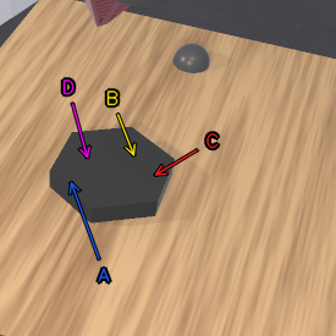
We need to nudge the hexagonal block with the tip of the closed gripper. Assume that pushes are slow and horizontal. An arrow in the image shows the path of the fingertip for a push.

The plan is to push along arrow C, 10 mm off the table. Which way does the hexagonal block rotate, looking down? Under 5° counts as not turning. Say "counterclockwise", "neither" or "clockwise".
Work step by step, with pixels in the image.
The push goes from (196, 150) to (155, 174).
In the image, it goes mostly left.
The center of mass is at (112, 172).
The push's line passes below the center of mass.
Pushing left, below the center of mass, turns it clockwise.
Answer: clockwise
